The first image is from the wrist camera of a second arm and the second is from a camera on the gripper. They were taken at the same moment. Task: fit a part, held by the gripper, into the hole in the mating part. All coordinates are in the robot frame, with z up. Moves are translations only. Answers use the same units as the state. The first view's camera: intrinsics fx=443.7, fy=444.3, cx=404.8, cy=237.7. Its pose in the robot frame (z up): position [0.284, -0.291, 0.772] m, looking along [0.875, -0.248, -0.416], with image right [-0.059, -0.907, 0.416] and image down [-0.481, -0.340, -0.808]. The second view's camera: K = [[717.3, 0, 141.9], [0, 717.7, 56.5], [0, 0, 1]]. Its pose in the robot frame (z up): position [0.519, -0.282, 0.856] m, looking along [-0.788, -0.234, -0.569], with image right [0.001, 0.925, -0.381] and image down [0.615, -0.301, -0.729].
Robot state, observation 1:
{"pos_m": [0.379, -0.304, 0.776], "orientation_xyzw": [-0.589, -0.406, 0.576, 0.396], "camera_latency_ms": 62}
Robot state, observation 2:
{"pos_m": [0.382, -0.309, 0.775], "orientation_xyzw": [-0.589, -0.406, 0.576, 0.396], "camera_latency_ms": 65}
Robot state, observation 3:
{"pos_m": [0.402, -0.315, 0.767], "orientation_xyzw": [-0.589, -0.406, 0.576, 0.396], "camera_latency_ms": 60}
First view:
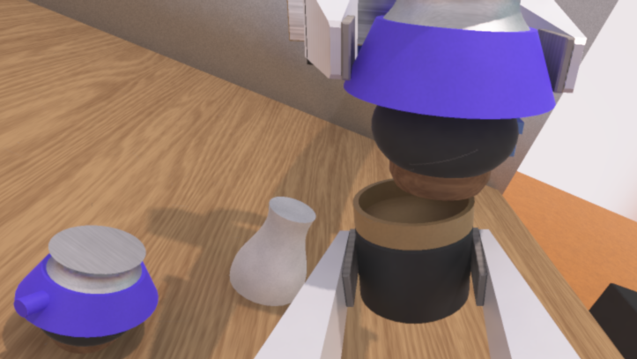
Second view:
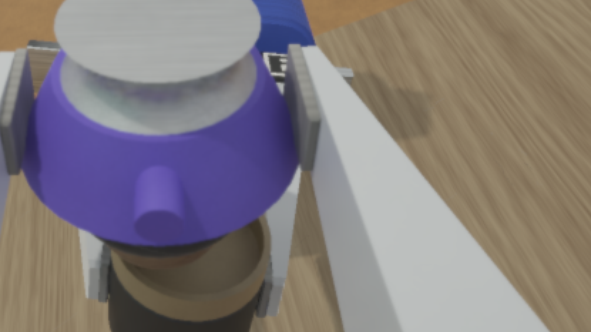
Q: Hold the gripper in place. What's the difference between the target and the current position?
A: [0.000, 0.000, 0.000]
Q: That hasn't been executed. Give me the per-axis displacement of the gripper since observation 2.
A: [0.020, -0.006, -0.008]
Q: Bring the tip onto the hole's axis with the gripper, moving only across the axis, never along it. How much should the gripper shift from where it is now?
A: [-0.001, 0.007, -0.003]
